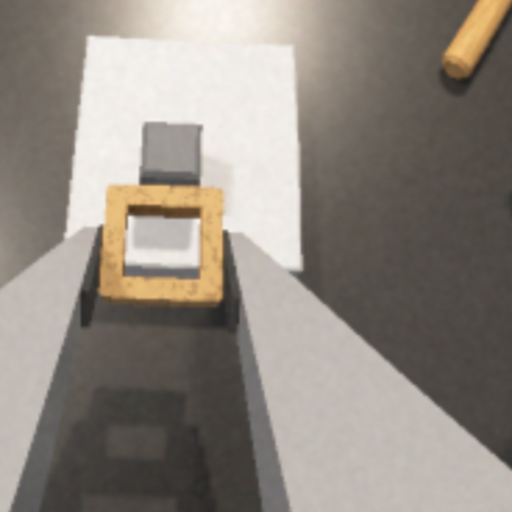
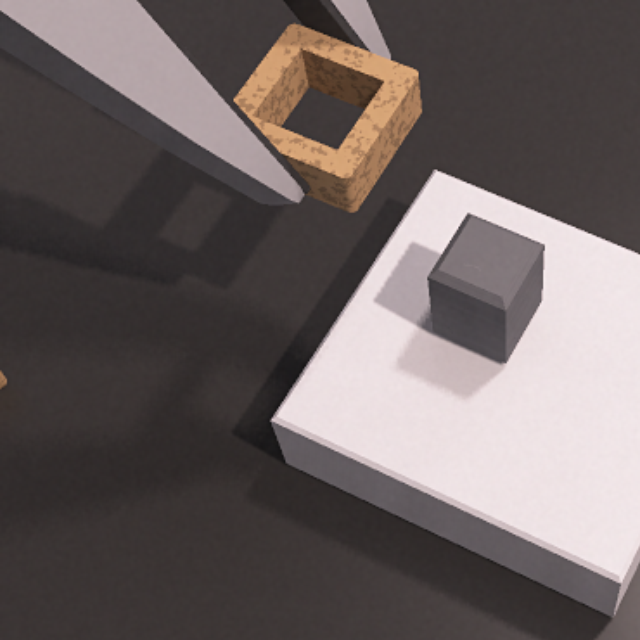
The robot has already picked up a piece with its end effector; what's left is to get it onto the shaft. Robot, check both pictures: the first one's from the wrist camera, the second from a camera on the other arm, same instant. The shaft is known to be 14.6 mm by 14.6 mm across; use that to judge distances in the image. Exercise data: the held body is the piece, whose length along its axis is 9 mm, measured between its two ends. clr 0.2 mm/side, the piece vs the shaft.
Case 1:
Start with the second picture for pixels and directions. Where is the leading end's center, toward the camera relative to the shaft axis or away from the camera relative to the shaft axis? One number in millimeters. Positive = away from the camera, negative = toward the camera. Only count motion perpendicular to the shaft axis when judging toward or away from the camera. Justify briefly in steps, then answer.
The second picture: leading end at (326, 135), shaft at (486, 256)
The first picture: leading end at (162, 251), shaft at (171, 148)
Let g be the gap along the axis, d the offset away from the second picture's camera, and s the offset to the right in the second picture
s ≈ -23.7 mm
In the second picture it looks 19.9 mm out along the axis: 0.55 g + 0.83 d + 0.08 s = 19.9
In the first picture it looks -22.0 mm out along the axis: 0.37 g - 0.53 d + 0.77 s = -22.0
Solving: g = 14.1 mm, d = 16.9 mm
Answer: 16.9
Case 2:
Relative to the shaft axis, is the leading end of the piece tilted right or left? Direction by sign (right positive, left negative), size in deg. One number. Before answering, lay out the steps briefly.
Leading end at (326, 135)
10 mm back along its center line: (318, 94)
If it were straight, that would be at (318, 94)
The difference has a component of 0.0 px right
At about 6.52 px/mm, that's 0.0 / 6.52 = 0.0 mm
Its upper end leans asin(0.0 / 10) = 0° that way
Answer: 0
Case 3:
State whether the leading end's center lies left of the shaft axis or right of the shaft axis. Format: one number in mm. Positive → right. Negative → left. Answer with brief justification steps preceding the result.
Leading end at (326, 135), shaft at (486, 256)
Gap along the axis ≈ 14.1 mm
Pushed straight on, it lands at (336, 188)
Its miss has a component of 140.7 px left
Scale that way ≈ 5.94 px/mm
Offset = 140.7 / 5.94 = 23.7 mm
Answer: -23.7
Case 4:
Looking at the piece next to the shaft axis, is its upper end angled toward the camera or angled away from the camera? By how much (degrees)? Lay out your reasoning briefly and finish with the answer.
If it were straight, the piece would be seen about 39° from end-on
It's seen about 39° from end-on
Its upper end leans 39 - 39 = 0°
Answer: 0 degrees
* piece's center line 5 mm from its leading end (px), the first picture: (162, 246)
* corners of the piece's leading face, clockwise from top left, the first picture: (109, 196), (219, 200), (218, 308), (102, 303)
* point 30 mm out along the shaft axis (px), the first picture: (174, 94)
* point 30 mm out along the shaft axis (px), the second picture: (483, 141)
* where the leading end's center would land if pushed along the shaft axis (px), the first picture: (161, 266)
